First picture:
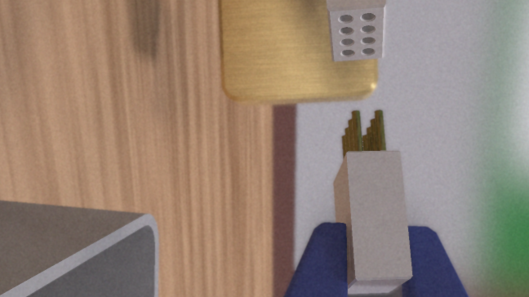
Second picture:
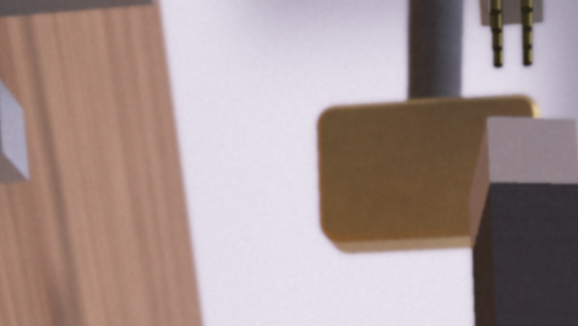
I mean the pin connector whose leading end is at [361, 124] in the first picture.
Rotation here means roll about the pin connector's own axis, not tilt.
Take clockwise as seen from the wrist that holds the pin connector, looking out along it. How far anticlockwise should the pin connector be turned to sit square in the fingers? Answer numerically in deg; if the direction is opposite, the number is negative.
0

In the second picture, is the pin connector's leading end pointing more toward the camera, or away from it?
Toward

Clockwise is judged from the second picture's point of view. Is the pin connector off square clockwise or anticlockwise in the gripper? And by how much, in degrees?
0°
